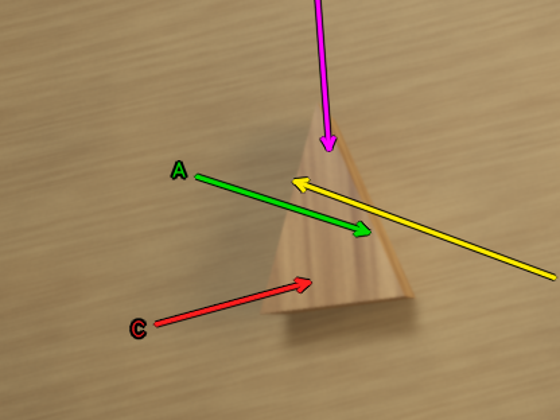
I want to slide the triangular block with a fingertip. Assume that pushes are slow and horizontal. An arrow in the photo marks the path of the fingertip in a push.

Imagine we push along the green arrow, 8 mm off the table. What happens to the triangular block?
It slides, and turns clockwise by about 30° (seen from above).
